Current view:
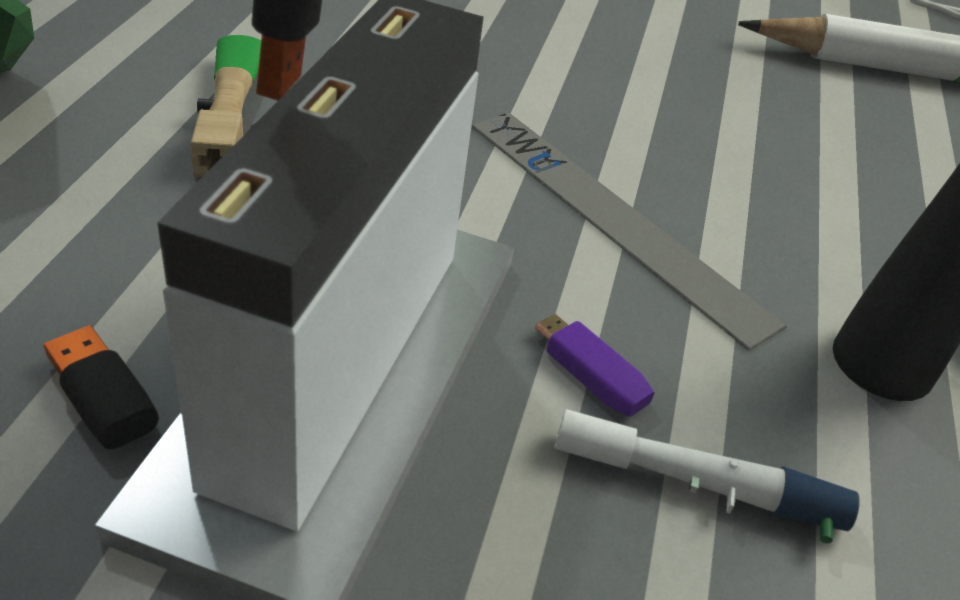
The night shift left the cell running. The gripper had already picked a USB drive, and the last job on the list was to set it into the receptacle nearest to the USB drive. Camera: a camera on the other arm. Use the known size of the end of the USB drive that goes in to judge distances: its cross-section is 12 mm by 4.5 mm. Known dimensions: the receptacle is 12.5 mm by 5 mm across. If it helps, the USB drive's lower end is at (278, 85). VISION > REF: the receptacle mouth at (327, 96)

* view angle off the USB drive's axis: 63°
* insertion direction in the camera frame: [-0.12, 0.72, 0.68]
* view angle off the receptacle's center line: 58°
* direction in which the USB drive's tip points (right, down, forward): [-0.23, 0.77, 0.60]
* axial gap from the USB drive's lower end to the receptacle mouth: 6 mm
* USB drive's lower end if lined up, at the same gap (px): (327, 71)
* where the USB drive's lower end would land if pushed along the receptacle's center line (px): (279, 110)
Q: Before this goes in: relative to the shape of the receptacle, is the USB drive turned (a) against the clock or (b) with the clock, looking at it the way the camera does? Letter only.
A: a
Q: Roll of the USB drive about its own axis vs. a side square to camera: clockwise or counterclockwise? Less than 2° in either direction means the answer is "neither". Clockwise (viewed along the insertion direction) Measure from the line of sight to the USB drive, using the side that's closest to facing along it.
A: clockwise
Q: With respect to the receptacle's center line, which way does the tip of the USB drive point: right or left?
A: left
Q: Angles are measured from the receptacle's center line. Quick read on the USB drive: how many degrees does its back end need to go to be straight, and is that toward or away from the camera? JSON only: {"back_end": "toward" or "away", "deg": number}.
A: {"back_end": "toward", "deg": 5}
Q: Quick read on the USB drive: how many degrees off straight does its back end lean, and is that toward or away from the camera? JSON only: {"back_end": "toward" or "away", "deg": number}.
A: {"back_end": "away", "deg": 5}
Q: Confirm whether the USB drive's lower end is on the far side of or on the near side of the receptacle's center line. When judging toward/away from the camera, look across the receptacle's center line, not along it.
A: near side
